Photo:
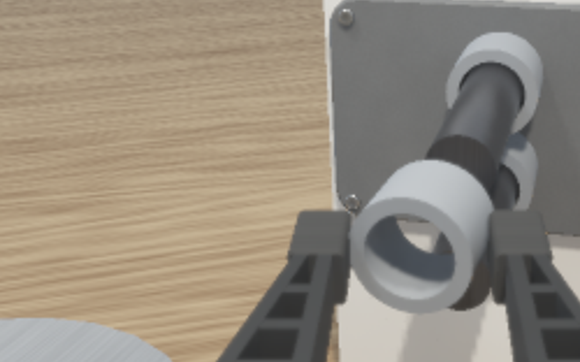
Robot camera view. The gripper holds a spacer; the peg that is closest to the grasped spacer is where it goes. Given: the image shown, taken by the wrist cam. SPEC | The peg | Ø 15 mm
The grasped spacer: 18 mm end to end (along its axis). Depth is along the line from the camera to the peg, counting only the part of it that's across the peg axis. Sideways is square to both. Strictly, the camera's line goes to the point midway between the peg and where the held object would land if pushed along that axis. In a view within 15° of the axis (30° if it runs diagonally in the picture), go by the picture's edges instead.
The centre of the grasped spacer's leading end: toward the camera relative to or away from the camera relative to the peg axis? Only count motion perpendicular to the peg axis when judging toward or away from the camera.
Away

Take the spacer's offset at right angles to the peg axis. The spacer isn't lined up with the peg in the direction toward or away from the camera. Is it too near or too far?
Too far
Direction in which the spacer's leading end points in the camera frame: [0.29, -0.42, 0.86]
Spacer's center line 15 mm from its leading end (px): (413, 249)
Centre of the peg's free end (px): (459, 169)
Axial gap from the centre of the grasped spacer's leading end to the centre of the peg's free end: 12.6 mm
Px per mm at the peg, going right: 4.9
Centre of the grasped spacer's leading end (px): (436, 215)
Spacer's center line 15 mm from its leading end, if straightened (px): (421, 250)

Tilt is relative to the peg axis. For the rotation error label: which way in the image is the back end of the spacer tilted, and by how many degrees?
Left, 5°

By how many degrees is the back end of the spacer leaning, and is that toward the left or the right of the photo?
5°, toward the left.
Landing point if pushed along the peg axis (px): (448, 189)
